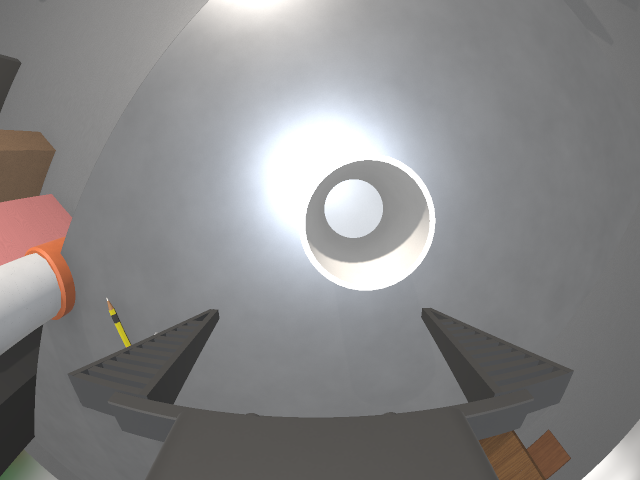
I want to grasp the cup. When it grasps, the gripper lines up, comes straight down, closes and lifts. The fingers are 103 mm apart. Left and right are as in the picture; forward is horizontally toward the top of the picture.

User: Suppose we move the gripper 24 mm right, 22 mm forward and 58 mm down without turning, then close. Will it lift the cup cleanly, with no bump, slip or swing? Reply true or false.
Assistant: true
